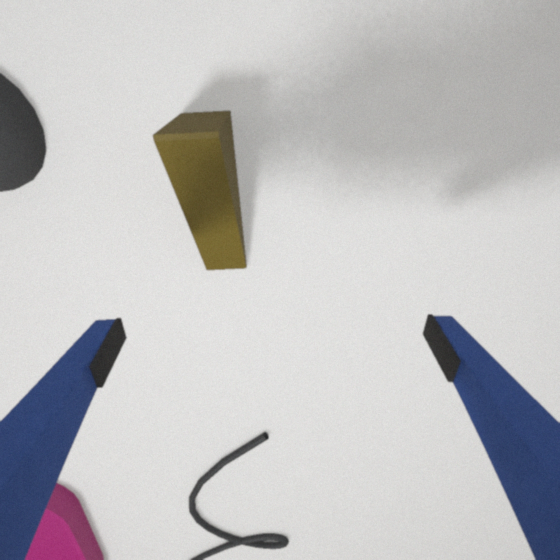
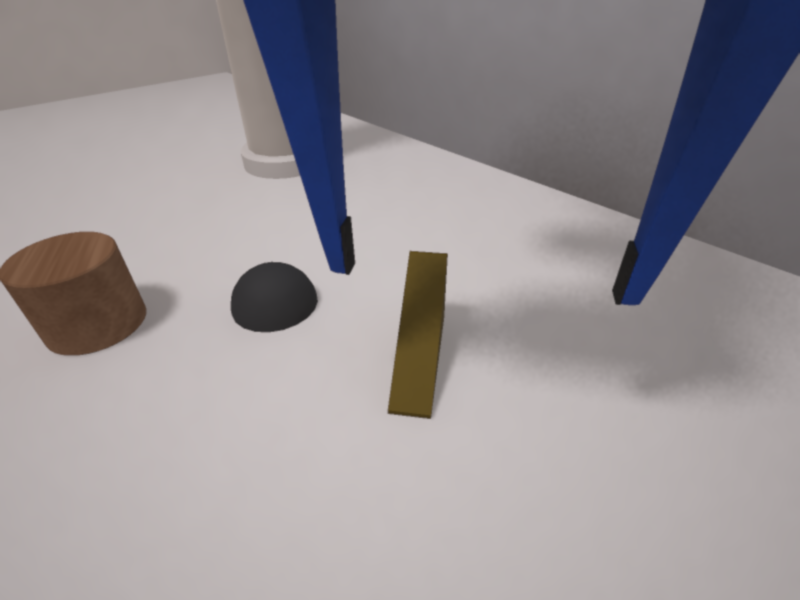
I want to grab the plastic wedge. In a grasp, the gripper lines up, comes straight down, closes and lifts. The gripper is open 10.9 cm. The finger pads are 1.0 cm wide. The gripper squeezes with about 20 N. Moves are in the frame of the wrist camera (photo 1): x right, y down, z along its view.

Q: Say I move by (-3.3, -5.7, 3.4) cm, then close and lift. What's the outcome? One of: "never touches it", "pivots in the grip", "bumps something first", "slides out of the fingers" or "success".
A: success

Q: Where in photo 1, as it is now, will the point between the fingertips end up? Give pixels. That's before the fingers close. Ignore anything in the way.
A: (204, 191)

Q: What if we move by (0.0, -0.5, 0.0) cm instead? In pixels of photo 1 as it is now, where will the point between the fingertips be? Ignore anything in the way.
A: (276, 311)

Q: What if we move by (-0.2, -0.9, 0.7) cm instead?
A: (270, 299)

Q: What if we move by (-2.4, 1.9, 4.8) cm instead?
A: (227, 352)
